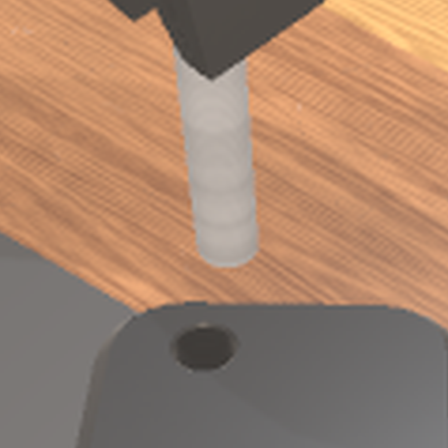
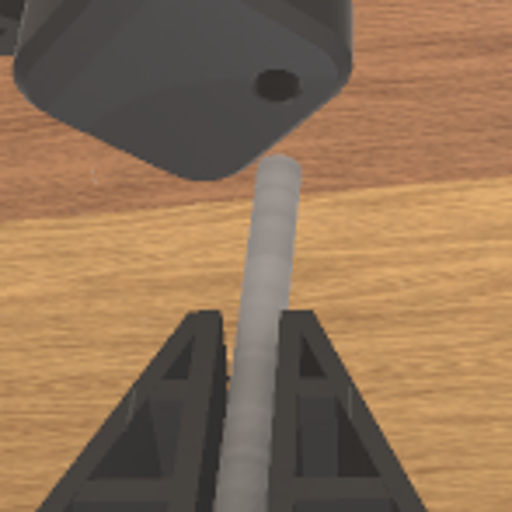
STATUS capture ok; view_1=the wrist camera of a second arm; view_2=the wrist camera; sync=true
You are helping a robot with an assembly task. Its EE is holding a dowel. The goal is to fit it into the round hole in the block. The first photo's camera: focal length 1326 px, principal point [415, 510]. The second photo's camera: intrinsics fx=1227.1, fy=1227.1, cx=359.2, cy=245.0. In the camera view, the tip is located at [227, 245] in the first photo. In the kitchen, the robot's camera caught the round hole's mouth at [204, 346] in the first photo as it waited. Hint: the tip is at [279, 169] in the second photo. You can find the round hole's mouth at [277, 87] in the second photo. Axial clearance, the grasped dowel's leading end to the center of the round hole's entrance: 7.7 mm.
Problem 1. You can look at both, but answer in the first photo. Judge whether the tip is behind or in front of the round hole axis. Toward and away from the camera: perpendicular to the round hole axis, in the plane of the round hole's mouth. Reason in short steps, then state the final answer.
The first photo: tip at [227, 245], round hole at [204, 346]
The second photo: tip at [279, 169], round hole at [277, 87]
Let g be the gap along the axis, d the offset away from the first photo's camera, and s the offset to the right in the first photo
s ≈ 2.6 mm
In the first photo it looks 6.8 mm out along the axis: 0.72 g + 0.7 d - 0.01 s = 6.8
In the second photo it looks 0.5 mm across the axis (right is positive): 0.9 d - 0.43 s = 0.5
Solving: g = 7.7 mm, d = 1.8 mm
So: Behind

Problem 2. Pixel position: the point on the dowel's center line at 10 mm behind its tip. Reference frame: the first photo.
[217, 131]

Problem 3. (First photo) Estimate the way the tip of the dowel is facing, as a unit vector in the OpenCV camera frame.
[-0.05, 0.57, 0.82]

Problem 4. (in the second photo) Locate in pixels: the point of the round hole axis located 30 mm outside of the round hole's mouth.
[267, 353]

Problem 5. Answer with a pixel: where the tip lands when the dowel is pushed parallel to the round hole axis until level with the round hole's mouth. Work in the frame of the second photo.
[281, 109]

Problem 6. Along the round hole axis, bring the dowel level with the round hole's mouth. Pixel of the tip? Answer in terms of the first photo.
[237, 325]
